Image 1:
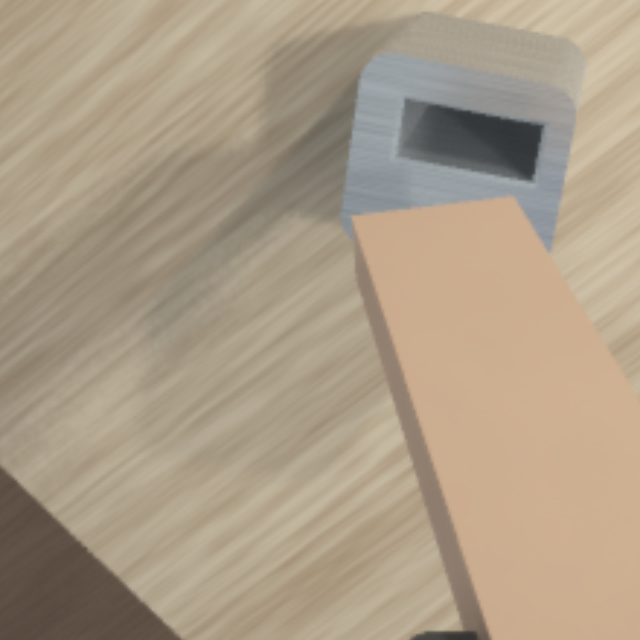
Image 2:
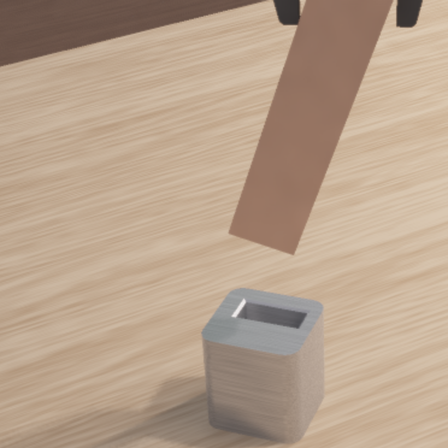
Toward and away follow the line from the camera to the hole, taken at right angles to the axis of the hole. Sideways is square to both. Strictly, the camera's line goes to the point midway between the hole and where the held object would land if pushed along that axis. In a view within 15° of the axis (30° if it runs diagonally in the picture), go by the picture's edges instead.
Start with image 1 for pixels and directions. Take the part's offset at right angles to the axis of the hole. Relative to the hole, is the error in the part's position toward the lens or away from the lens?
Away from the lens
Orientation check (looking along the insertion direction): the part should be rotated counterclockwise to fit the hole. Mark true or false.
False
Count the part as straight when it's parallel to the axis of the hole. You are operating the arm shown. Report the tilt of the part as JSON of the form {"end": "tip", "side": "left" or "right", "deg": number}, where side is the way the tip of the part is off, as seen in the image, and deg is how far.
{"end": "tip", "side": "left", "deg": 20}
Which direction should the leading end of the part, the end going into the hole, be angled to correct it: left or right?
right
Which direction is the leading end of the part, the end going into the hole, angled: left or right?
left
